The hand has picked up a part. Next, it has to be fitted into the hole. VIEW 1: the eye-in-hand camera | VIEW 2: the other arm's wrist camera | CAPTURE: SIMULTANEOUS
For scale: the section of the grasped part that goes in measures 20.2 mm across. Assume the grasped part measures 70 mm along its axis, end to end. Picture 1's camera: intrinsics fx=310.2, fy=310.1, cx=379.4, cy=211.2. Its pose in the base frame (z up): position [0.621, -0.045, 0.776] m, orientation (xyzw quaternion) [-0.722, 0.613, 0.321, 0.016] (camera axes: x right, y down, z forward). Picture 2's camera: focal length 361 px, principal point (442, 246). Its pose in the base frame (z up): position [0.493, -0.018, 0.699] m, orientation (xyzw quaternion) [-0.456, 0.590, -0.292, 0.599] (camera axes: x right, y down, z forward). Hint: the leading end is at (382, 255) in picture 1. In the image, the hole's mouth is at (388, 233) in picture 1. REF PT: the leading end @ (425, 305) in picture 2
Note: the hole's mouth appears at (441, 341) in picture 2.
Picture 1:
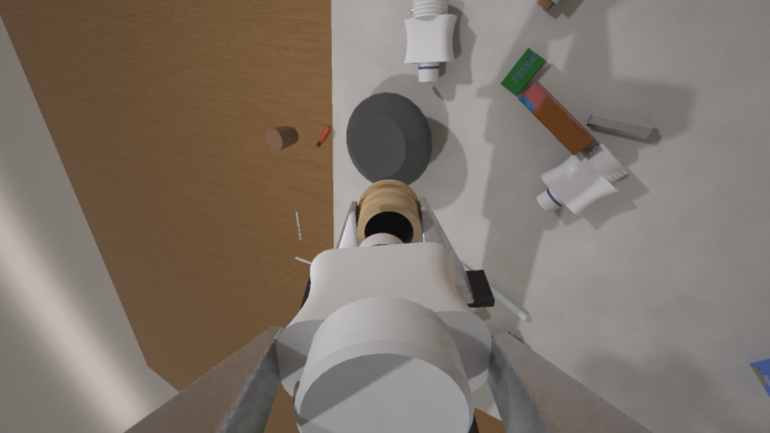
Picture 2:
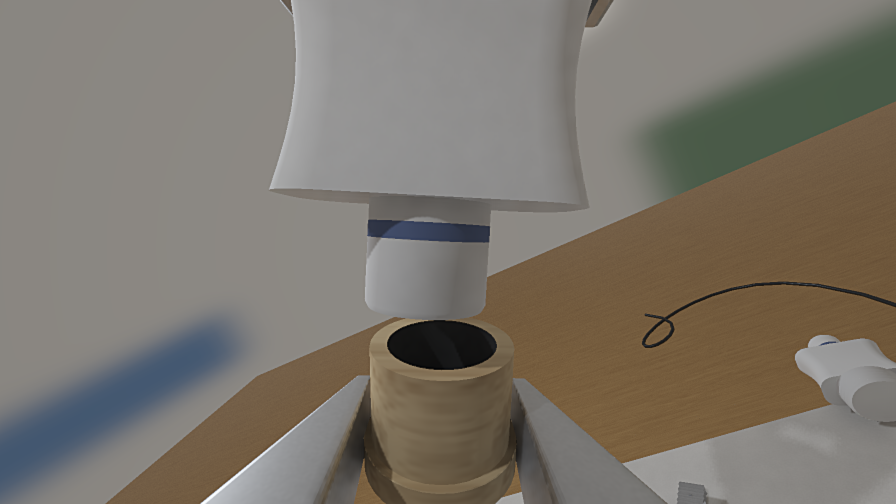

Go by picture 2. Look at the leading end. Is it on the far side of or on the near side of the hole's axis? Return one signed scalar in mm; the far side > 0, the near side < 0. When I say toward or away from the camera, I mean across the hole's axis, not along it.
-4.9
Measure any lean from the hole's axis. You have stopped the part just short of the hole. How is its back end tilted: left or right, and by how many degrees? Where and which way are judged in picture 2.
Right, 2°
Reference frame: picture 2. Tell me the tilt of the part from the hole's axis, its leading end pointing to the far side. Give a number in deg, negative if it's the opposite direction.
-8
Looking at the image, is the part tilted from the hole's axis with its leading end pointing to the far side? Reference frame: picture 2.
No
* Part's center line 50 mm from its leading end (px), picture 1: (383, 345)
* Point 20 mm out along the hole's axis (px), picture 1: (388, 261)
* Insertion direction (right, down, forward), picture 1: [0.03, -0.44, 0.90]
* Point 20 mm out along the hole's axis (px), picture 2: (443, 236)
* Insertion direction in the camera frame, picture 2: [-0.02, 0.98, 0.19]
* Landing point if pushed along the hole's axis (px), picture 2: (424, 354)
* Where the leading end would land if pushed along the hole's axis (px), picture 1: (382, 243)
